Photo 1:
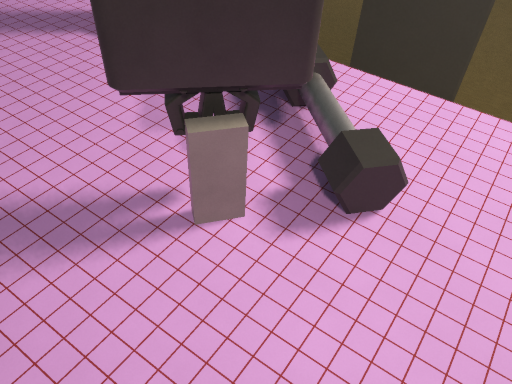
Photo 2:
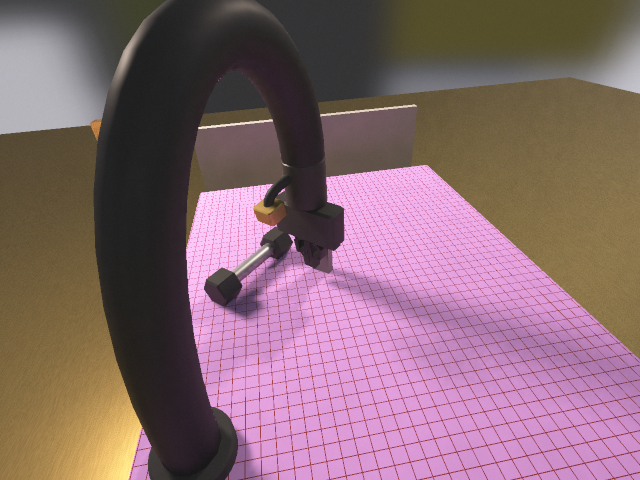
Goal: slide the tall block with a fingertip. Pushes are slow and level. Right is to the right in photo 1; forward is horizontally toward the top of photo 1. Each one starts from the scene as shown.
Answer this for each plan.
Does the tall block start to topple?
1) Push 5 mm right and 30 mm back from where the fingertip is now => Yes
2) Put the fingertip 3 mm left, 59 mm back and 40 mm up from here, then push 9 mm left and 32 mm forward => Yes
